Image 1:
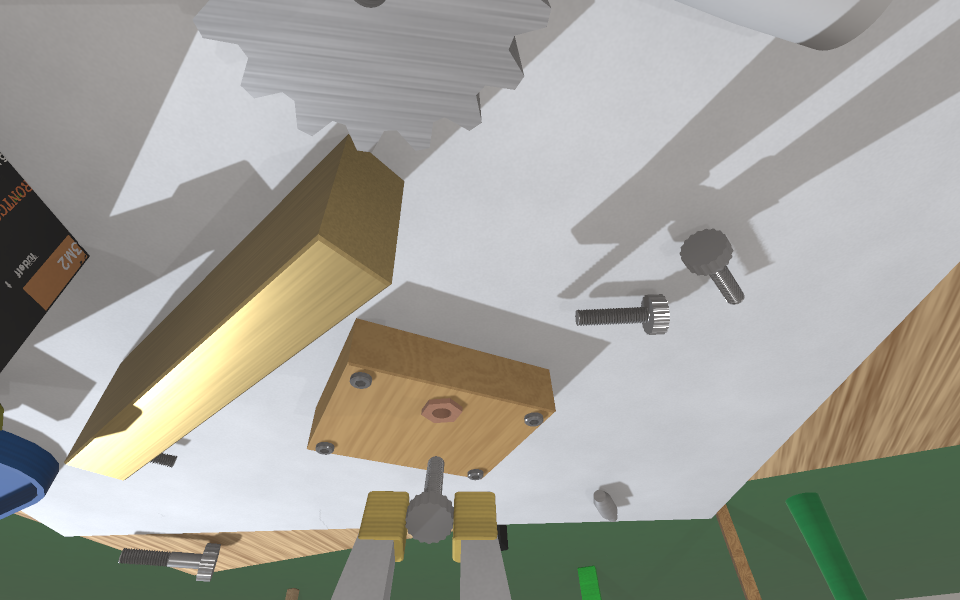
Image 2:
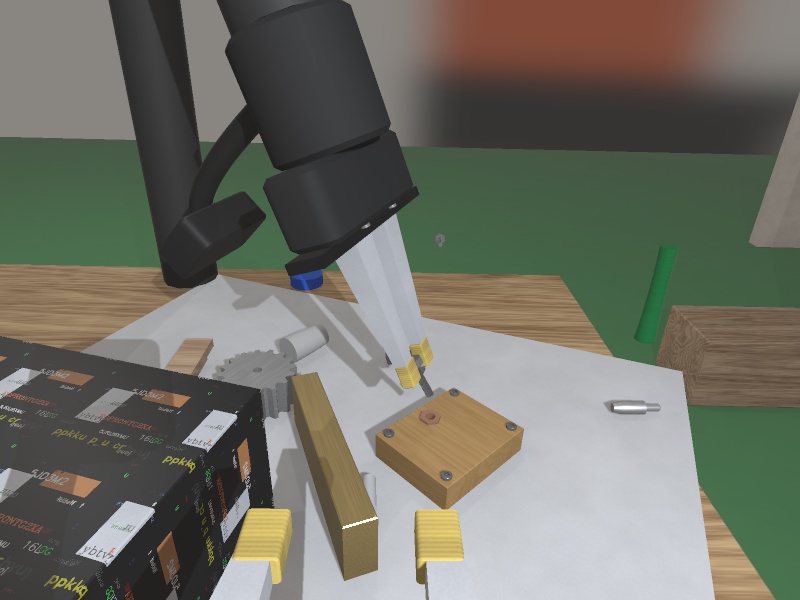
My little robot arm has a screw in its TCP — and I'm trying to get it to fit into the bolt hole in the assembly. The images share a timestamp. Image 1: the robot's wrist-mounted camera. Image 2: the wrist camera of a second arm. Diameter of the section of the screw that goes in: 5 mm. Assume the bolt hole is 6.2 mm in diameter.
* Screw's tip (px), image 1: (436, 463)
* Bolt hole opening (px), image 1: (441, 413)
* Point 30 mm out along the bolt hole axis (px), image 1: (440, 508)
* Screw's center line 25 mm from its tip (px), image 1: (429, 522)
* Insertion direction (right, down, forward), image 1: [-0.03, -0.72, 0.69]
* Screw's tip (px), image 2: (430, 395)
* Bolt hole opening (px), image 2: (430, 416)
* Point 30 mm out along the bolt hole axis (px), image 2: (432, 375)
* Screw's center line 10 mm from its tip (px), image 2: (422, 381)
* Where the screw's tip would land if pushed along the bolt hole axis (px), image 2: (428, 417)
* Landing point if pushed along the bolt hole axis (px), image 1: (437, 412)

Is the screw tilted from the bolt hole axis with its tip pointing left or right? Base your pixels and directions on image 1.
Right

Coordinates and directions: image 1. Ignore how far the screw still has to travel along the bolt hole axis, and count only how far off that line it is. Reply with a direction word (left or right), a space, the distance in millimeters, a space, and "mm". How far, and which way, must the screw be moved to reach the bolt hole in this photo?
right 1 mm

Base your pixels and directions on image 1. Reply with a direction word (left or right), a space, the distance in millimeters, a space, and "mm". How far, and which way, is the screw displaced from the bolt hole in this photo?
left 1 mm

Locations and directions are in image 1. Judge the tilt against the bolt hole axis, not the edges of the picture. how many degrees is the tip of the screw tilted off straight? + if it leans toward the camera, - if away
-30.9°

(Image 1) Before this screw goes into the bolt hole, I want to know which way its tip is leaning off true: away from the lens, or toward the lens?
Away from the lens

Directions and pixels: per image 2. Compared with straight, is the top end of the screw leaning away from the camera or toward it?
Away

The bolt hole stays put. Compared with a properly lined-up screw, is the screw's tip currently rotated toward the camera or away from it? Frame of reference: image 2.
The tip is rotated 8.3° toward the camera.
